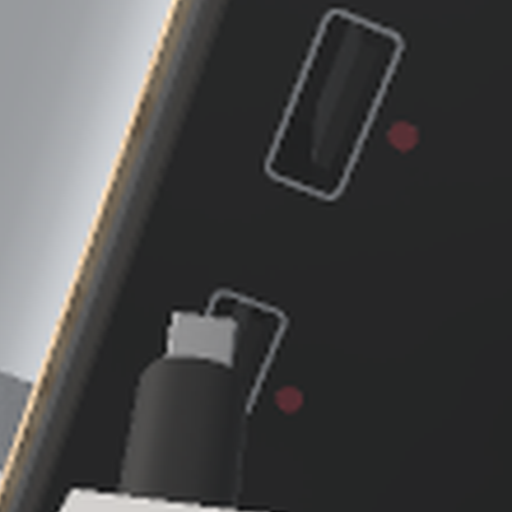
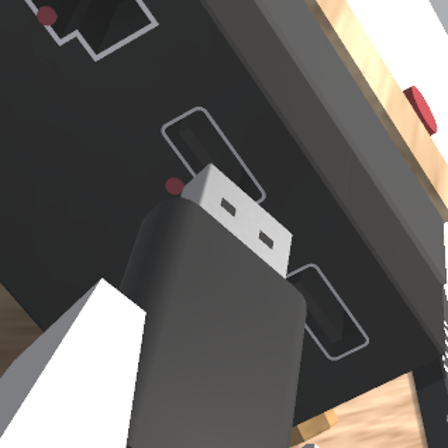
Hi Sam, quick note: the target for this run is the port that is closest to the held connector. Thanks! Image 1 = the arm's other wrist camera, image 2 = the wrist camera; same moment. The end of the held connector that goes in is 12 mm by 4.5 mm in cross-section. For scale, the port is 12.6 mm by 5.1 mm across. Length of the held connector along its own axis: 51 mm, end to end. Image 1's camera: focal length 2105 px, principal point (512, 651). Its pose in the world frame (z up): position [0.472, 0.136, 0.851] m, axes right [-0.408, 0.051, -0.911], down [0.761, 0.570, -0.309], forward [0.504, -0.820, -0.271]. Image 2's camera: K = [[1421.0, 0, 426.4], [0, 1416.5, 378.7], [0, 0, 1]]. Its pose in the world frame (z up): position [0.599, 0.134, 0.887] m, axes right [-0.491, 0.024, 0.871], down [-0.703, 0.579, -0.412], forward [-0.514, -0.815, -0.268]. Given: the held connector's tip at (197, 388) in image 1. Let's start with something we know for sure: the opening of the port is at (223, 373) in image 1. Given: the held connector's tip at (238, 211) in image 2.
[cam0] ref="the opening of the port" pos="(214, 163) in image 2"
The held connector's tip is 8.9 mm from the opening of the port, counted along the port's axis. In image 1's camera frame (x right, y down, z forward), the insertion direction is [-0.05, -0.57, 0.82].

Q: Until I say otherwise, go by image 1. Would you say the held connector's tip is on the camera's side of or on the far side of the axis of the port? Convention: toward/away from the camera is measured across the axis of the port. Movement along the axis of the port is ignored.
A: Camera's side
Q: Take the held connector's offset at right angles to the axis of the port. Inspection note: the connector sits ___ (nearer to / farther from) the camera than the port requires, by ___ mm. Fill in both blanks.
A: Nearer to, 3.2 mm
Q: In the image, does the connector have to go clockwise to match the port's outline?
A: Yes.
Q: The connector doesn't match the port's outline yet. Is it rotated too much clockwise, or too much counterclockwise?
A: It's rotated too much counterclockwise.
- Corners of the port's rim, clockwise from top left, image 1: (219, 292), (284, 316), (227, 451), (164, 429)
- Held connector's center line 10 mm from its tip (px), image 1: (187, 460)
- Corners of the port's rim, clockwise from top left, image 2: (162, 129), (201, 107), (264, 196), (227, 216)
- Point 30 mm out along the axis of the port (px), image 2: (182, 306)
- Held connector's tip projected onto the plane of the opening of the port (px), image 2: (245, 173)
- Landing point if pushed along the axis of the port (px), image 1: (206, 333)
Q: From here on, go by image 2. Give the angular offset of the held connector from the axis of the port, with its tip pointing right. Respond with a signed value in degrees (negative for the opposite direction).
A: +1
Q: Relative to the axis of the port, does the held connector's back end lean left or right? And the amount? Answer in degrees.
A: Left, 1°
